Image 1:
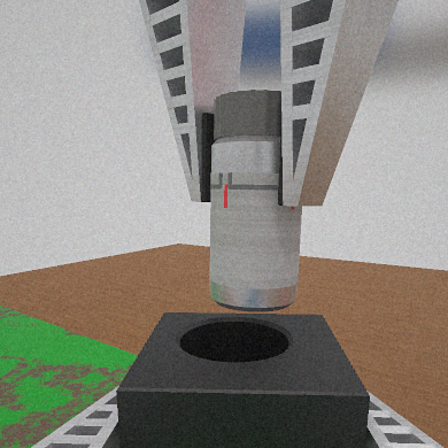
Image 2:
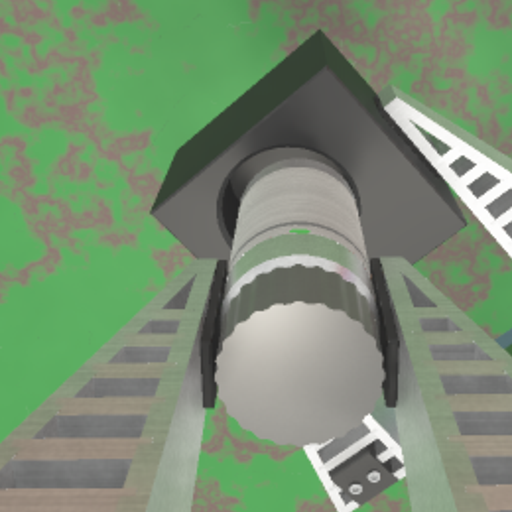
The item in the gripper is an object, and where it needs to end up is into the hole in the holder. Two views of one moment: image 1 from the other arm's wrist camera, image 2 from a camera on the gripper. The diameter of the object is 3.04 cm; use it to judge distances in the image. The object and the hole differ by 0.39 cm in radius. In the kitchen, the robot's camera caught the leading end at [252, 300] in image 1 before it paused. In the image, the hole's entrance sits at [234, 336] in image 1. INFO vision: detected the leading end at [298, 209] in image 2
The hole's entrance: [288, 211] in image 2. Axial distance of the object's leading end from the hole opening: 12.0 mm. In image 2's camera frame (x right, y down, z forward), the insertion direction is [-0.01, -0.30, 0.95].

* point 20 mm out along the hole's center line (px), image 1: [234, 281]
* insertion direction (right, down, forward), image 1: [0.00, 0.97, 0.23]

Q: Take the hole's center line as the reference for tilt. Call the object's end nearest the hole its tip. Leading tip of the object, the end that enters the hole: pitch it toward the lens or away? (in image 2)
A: Toward the lens

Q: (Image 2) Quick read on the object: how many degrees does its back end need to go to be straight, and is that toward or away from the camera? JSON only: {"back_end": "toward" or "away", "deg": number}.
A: {"back_end": "away", "deg": 2.0}
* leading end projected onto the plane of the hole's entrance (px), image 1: [252, 332]
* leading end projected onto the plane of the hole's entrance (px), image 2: [297, 190]
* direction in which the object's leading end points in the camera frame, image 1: [-0.02, 0.98, 0.20]
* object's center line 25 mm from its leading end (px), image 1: [255, 229]

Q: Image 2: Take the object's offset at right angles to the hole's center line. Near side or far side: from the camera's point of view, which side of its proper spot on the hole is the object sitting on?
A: Near side
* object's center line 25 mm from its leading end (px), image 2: [298, 256]

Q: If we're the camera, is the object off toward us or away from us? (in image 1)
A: away from us

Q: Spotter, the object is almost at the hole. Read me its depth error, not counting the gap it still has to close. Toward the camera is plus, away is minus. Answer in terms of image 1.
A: -3.4 mm
